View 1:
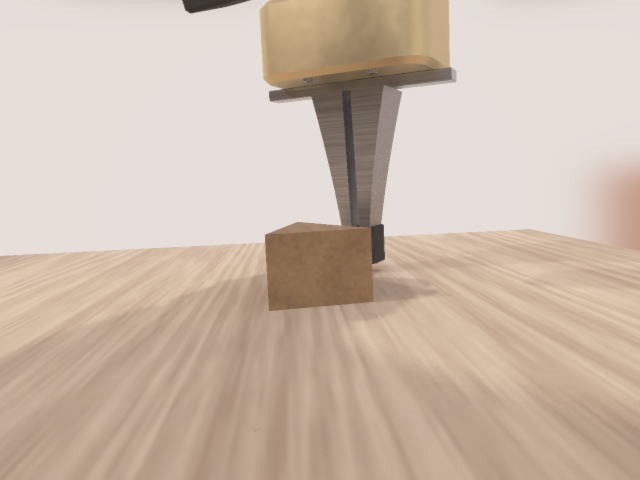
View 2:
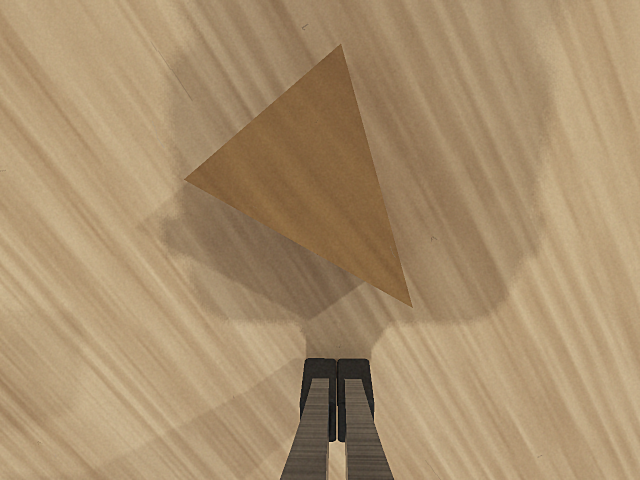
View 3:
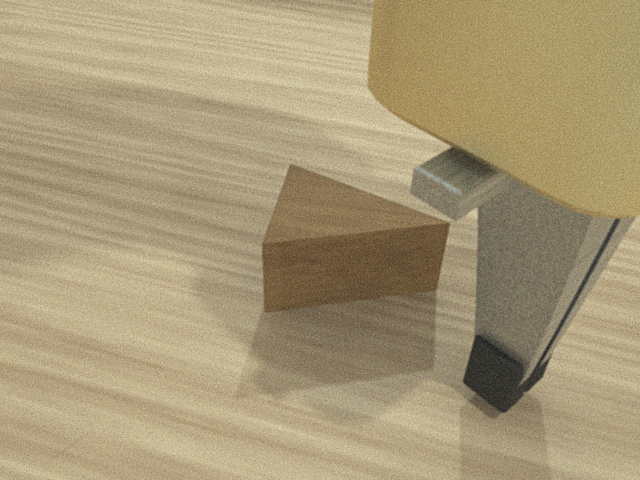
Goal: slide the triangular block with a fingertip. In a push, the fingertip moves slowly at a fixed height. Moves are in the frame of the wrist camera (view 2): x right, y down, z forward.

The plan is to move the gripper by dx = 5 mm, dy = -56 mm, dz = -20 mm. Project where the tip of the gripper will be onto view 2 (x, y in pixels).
(358, 193)

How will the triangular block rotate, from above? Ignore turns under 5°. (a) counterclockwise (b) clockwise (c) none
a
